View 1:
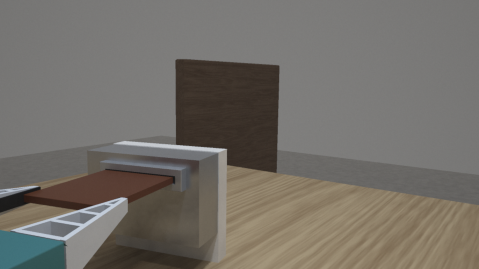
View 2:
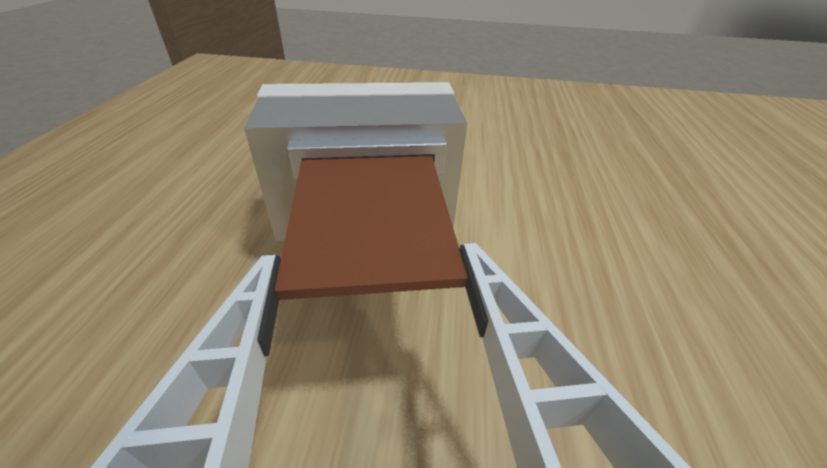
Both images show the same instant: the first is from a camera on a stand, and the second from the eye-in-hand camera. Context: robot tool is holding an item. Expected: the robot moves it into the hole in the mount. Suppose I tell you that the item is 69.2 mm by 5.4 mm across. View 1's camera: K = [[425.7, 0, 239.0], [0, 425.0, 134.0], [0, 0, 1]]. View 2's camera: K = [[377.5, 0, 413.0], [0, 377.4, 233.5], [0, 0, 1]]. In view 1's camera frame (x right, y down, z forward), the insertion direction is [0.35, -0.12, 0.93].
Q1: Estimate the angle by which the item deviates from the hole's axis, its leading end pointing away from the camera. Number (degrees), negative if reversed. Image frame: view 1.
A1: 0
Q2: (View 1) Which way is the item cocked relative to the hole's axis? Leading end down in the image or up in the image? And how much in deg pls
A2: 0°
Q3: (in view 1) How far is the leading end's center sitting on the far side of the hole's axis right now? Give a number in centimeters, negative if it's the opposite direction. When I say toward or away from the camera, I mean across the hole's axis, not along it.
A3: 0.1
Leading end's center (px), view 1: (137, 176)
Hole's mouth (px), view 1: (139, 176)
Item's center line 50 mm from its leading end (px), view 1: (99, 190)
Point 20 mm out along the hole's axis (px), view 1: (125, 181)
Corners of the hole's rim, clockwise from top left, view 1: (105, 168), (175, 176), (175, 184), (105, 176)
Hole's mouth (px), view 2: (369, 162)
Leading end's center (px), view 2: (367, 162)
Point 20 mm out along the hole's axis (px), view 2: (370, 182)
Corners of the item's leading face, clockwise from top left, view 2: (301, 160), (431, 156), (431, 164), (302, 168)
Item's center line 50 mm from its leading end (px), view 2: (370, 221)
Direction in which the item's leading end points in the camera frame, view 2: [-0.12, -0.66, 0.74]
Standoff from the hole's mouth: 0.0 cm
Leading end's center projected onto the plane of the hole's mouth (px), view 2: (367, 162)
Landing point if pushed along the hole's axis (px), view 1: (138, 176)
